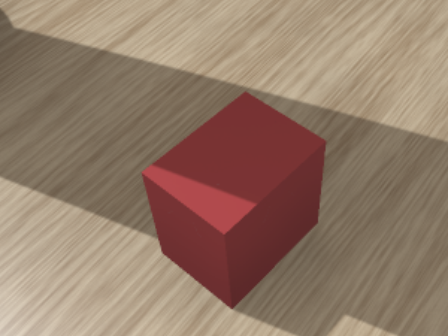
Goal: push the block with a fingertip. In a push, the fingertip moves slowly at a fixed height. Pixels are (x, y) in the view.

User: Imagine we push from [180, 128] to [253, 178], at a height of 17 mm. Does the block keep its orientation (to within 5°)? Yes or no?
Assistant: No
